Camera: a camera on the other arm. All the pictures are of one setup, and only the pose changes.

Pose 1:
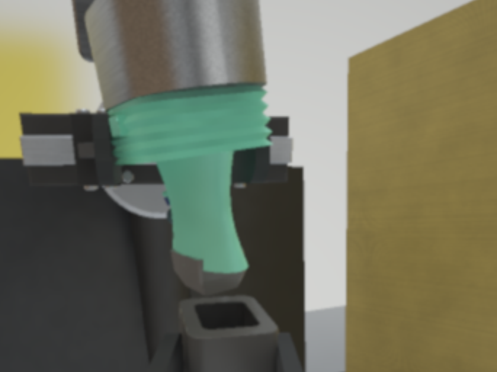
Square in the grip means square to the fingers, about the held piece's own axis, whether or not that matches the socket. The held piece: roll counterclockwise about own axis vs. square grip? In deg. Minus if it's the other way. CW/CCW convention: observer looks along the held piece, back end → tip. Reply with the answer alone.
+17
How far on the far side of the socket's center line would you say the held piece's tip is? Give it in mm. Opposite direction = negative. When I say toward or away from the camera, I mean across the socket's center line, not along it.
+4
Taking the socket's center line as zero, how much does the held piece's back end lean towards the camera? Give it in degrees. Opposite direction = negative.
+1
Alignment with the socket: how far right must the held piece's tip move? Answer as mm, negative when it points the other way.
+4
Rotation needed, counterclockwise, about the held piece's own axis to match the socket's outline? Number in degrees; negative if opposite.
-17
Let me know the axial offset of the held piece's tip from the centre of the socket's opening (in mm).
8 mm

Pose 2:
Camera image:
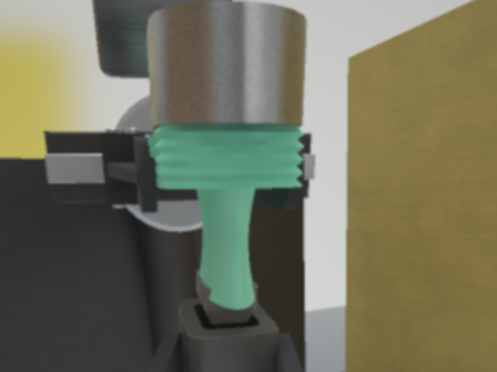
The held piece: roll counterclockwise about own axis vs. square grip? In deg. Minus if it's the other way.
0
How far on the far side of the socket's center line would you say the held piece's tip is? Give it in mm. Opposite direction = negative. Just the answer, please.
0
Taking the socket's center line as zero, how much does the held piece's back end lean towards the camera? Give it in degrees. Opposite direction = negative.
0
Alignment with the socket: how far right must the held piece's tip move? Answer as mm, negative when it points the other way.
0
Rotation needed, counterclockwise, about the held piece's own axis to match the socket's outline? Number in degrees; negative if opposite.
0
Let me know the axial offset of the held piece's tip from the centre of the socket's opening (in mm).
0 mm

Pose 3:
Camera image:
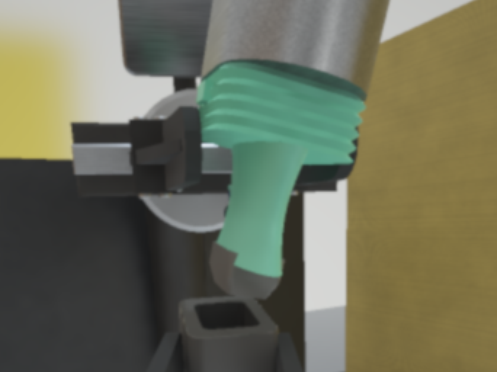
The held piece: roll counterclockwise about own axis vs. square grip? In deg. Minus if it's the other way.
+4
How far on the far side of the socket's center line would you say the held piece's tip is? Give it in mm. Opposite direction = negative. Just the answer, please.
-7
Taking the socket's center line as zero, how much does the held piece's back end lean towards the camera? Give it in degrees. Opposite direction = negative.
-5
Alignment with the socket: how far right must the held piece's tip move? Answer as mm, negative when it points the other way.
-4
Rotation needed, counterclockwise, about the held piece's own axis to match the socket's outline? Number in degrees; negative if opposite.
-4
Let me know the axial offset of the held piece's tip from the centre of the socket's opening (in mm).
10 mm

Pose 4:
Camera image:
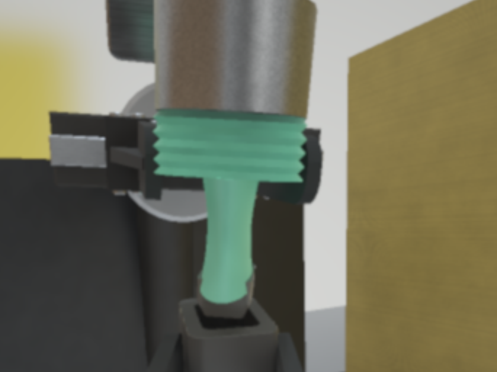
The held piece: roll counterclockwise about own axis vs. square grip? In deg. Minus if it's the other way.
-16
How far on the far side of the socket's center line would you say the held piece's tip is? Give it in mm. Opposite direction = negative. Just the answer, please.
-2
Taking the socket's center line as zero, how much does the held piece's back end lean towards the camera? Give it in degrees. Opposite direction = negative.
+1
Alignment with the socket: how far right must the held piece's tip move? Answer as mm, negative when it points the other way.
0
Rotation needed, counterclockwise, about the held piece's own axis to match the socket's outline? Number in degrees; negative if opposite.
+16
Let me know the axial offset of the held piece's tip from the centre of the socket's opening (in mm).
3 mm

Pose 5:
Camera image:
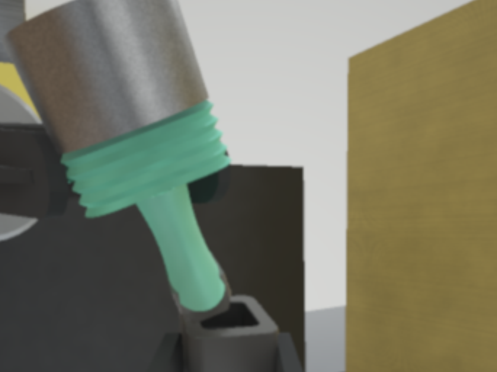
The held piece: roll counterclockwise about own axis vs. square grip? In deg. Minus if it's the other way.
-31
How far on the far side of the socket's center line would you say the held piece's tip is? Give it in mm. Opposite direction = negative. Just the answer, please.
-3
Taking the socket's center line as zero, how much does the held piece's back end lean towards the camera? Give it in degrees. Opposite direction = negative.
+8
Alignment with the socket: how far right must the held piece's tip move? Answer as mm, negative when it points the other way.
+6
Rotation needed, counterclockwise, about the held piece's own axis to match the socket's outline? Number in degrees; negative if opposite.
-1
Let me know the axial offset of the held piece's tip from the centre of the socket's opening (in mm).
4 mm
